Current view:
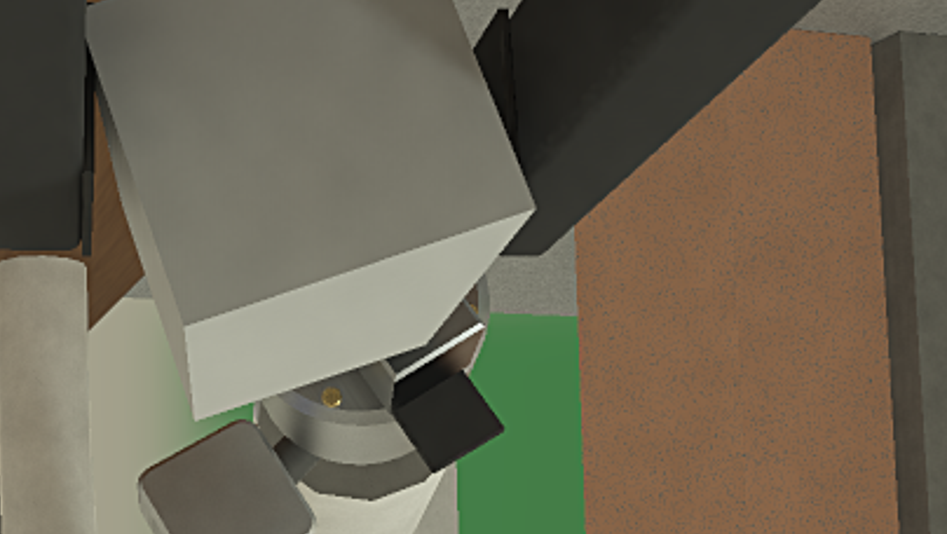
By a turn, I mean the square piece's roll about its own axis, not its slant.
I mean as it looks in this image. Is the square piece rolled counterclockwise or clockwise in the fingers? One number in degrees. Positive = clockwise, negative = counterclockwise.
-18
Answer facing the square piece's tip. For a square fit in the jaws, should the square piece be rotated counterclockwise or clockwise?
Counterclockwise
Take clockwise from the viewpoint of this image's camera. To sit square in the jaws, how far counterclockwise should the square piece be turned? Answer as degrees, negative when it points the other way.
-18
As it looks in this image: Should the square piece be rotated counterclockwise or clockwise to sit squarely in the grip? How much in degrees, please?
18 degrees clockwise
